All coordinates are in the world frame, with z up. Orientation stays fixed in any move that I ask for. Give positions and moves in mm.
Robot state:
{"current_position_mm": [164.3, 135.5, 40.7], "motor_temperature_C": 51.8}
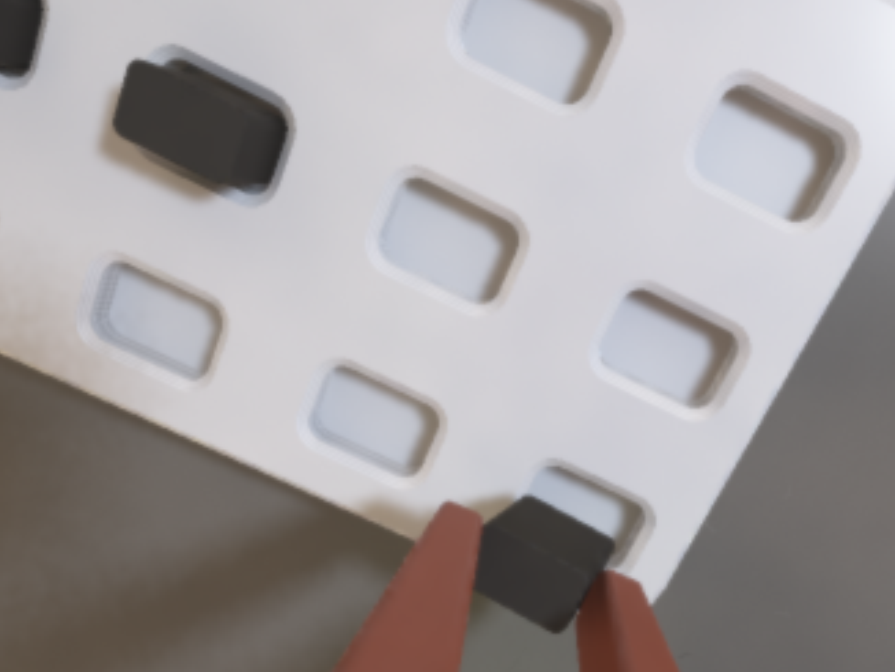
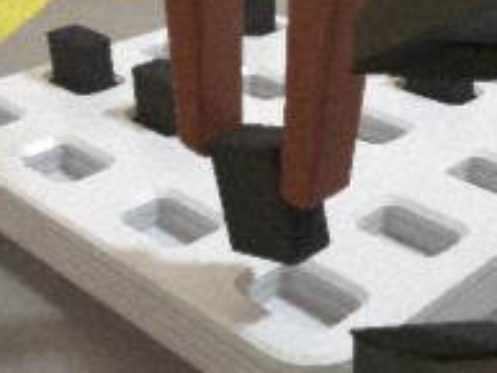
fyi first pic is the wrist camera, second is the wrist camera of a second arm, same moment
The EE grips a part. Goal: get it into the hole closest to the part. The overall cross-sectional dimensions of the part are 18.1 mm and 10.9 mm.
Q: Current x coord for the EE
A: 164.3 mm
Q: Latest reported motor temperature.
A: 51.8 C
